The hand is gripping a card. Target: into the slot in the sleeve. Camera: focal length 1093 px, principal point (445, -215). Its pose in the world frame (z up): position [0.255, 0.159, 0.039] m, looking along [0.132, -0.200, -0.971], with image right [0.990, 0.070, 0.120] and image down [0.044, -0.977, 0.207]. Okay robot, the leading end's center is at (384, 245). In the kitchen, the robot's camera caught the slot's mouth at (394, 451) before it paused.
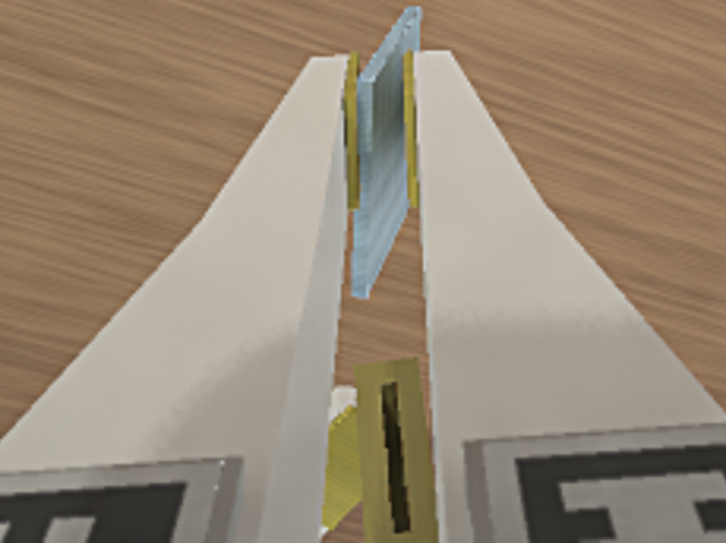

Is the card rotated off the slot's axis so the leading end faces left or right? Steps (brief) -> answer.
Leading end at (384, 245)
30 mm back along its center line: (391, 52)
If it were straight, that would be at (375, 69)
The difference has a component of 17.1 px right
At about 7.34 px/mm, that's 17.1 / 7.34 = 2.3 mm
Its back end leans asin(2.3 / 30) = 4° that way, so its leading end points left
Answer: Left
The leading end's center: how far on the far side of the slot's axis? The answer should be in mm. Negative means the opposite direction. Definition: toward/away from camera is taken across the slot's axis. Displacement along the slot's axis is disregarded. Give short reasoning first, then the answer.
Leading end at (384, 245), slot at (394, 451)
Gap along the axis ≈ 33.0 mm
Pushed straight in, it lands at (393, 413)
Its miss has a component of 38.1 px away from the camera
Scale that way ≈ 5.91 px/mm
Offset = 38.1 / 5.91 = 6.4 mm
Answer: 6.4
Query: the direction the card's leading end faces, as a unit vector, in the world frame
[0.03, -1.00, -0.01]
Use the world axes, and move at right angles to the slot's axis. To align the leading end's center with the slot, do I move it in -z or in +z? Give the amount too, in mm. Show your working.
Move right ≈ -0.2 mm, along [0.99, 0.11, 0.03]
Move away from the camera ≈ -6.4 mm, along [0.02, 0.14, -0.99]
z: -0.2 × 0.03 + -6.4 × -0.99 = 6.3 mm
Answer: +z, 6.3 mm
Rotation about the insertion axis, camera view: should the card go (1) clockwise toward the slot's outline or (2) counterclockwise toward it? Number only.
2
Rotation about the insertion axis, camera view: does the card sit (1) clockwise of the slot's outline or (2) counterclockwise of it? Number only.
1
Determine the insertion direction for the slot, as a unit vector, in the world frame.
[0.11, -0.98, -0.14]
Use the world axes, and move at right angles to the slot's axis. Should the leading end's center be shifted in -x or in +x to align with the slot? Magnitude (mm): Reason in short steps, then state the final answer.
Move right ≈ -0.2 mm, along [0.99, 0.11, 0.03]
Move away from the camera ≈ -6.4 mm, along [0.02, 0.14, -0.99]
x: -0.2 × 0.99 + -6.4 × 0.02 = -0.3 mm
Answer: -x, 0.3 mm
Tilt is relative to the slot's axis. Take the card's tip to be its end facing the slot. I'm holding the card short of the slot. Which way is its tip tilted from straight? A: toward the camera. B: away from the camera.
A
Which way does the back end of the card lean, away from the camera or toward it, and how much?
Away from the camera, 8 degrees.
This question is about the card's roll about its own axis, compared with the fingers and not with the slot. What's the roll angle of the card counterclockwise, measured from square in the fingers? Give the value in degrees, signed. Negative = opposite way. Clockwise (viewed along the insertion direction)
-17
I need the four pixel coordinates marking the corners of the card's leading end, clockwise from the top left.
(400, 197), (413, 199), (366, 300), (351, 297)
